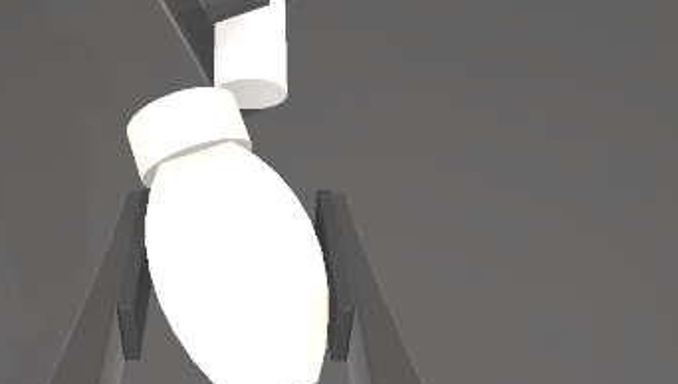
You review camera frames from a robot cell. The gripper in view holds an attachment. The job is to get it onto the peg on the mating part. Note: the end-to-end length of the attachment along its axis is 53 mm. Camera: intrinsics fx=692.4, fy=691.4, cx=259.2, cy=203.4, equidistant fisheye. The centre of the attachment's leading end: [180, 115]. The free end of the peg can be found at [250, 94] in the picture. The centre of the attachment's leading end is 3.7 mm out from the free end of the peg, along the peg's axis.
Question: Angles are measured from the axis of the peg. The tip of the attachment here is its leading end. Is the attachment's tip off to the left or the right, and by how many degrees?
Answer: The left, 19°

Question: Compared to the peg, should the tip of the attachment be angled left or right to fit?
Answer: Right.

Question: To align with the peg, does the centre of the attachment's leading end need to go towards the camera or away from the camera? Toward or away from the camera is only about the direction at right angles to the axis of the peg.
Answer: Towards

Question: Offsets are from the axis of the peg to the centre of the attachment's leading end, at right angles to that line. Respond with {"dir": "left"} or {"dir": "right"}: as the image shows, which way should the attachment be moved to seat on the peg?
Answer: {"dir": "right"}

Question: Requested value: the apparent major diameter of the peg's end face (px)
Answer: 73 px

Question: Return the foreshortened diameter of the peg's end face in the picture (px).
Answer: 31 px

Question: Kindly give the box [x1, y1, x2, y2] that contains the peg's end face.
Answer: [213, 78, 287, 109]

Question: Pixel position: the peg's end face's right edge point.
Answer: [286, 95]

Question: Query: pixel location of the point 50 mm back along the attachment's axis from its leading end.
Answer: [272, 381]

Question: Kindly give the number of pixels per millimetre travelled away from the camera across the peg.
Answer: 2.3

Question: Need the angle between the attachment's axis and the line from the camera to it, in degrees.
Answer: 67°

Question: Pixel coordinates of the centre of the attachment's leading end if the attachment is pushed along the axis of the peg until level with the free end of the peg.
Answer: [181, 96]

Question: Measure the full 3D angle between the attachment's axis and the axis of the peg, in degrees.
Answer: 19°
